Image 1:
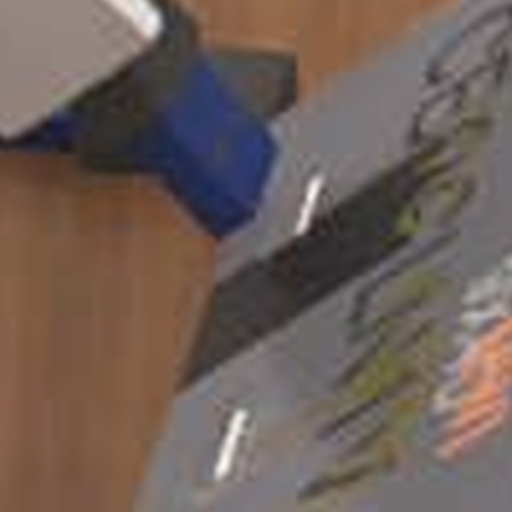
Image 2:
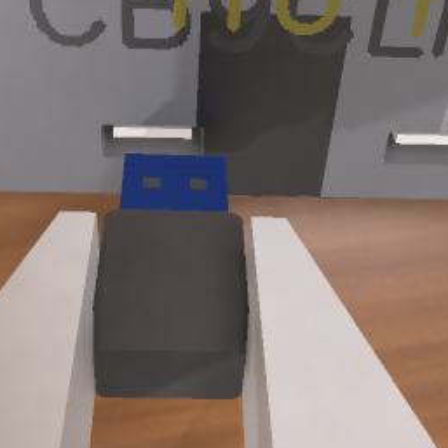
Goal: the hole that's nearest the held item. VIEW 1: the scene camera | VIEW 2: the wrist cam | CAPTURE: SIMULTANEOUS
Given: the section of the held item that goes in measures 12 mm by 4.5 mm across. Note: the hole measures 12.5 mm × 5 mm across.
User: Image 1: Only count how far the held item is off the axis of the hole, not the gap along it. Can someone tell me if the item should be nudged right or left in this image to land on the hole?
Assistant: It should be nudged right.

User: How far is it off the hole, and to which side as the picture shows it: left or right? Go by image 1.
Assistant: 2.2 mm to the left

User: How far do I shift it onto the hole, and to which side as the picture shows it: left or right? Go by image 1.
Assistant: 2.2 mm to the right

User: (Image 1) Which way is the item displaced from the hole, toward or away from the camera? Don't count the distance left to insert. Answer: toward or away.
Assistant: toward
